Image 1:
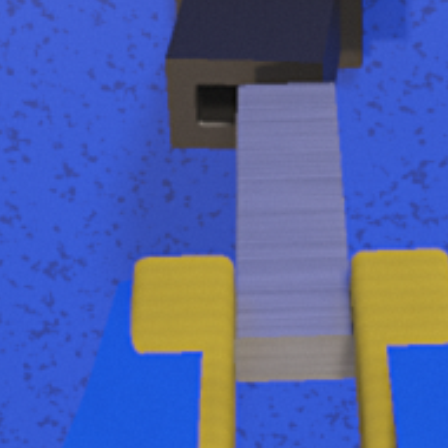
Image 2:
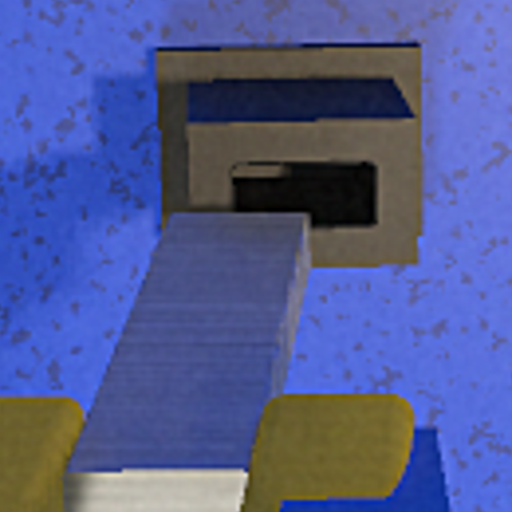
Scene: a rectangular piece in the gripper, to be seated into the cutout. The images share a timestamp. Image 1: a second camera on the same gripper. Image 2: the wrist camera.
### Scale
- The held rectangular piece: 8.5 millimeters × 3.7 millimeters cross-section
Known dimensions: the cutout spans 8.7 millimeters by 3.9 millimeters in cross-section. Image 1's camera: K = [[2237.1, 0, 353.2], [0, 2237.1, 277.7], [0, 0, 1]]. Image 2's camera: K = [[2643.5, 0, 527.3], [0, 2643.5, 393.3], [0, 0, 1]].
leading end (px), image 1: (287, 103)
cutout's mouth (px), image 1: (245, 105)
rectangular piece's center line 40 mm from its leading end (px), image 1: (294, 339)
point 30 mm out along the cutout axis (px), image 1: (201, 298)
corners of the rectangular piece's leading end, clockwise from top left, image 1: (237, 85), (335, 82), (335, 121), (239, 124)
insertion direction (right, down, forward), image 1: [0.07, -0.57, 0.82]
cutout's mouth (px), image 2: (304, 195)
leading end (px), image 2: (239, 242)
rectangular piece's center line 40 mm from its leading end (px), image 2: (163, 488)
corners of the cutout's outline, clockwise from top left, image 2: (232, 166), (374, 162), (375, 224), (234, 228)
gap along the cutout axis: 3.2 mm
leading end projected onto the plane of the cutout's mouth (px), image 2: (238, 232)
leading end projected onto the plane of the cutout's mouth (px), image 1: (290, 85)
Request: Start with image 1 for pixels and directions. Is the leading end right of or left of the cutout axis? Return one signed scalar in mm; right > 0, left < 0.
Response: 3.6
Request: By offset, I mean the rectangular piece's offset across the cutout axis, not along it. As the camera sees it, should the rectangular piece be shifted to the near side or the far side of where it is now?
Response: the far side
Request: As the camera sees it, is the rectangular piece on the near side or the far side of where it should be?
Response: the near side
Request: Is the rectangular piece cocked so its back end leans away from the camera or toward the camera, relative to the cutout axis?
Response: toward
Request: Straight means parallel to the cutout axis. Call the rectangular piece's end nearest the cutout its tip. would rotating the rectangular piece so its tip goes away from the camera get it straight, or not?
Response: no
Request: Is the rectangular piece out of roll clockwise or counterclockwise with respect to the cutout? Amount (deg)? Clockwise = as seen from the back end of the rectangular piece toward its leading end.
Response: 0 deg
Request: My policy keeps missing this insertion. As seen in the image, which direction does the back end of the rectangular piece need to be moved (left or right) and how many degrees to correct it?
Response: Left, 5 degrees
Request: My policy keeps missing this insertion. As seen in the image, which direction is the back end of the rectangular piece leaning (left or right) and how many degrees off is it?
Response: Right, 5 degrees
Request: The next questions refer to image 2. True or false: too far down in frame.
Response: True
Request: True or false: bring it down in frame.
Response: False
